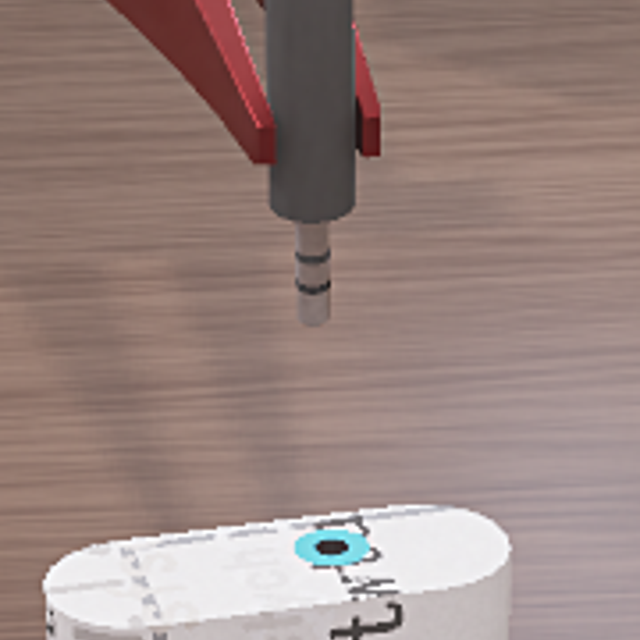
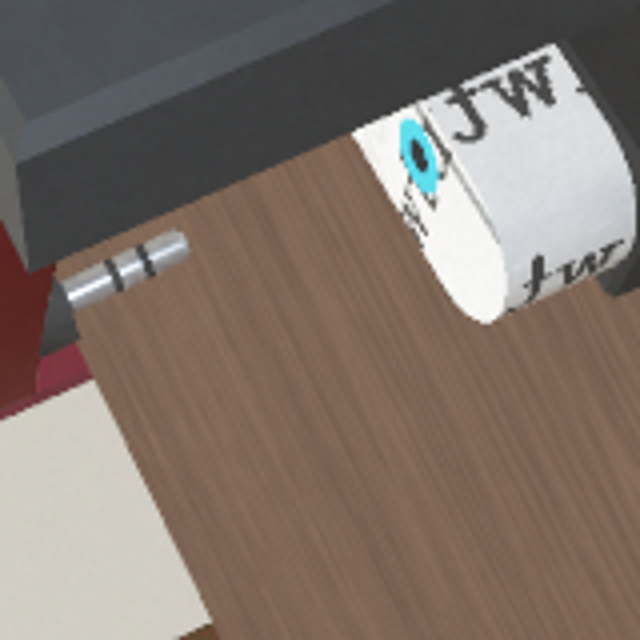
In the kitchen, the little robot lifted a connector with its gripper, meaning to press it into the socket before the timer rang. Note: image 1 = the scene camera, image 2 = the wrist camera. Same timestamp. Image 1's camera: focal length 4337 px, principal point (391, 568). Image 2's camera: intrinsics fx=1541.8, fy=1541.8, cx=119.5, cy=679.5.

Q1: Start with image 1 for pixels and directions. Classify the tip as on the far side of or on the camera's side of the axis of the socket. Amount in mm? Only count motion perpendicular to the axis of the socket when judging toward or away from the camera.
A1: Far side, 0.1 mm

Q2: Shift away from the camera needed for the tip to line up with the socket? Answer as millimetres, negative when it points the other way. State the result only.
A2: -0.1

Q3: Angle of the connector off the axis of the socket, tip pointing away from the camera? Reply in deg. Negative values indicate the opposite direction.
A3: 5

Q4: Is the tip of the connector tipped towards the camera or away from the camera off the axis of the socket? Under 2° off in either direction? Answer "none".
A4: Away

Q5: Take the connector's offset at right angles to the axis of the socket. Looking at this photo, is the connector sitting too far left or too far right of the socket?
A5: It's sitting too far left.
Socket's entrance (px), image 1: (331, 547)
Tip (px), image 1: (313, 321)
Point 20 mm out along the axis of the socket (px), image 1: (329, 379)
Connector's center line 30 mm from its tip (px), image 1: (310, 61)
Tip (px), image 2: (184, 242)
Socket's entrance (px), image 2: (418, 155)
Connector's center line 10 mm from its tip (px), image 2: (97, 283)
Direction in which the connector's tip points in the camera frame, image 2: [0.90, -0.43, 0.00]
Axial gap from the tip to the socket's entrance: 26.6 mm
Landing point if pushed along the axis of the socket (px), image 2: (412, 141)
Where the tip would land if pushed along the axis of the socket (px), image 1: (316, 547)

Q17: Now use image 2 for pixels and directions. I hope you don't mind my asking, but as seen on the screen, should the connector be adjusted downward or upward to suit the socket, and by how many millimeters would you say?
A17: Downward, 1.6 mm

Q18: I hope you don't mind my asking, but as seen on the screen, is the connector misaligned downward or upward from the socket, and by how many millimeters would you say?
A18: Upward, 1.6 mm
